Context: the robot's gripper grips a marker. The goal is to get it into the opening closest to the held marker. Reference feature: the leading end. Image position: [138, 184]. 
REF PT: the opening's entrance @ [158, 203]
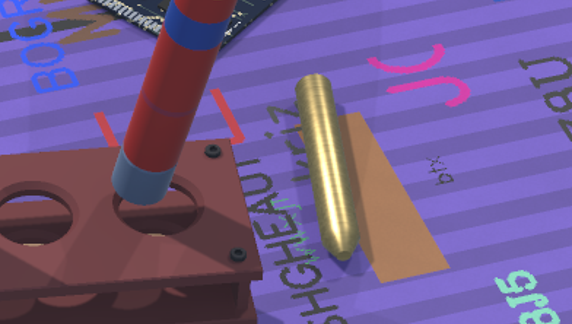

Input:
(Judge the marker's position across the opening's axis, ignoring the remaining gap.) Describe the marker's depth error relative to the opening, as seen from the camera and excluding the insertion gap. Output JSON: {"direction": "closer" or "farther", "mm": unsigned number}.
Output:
{"direction": "farther", "mm": 2}
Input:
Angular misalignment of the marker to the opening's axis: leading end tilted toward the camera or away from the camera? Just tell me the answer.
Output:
away
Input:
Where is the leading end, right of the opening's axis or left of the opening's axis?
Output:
left
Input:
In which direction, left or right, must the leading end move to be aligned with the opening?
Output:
right
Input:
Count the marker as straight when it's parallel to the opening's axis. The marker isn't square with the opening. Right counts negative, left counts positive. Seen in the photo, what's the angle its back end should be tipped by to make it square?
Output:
10°
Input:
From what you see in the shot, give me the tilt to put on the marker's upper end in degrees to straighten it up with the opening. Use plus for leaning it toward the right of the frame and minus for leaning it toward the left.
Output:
-10°
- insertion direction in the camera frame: [0.00, 0.68, 0.73]
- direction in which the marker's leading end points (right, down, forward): [-0.17, 0.56, 0.81]
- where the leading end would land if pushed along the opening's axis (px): [138, 197]
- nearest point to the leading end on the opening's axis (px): [159, 191]
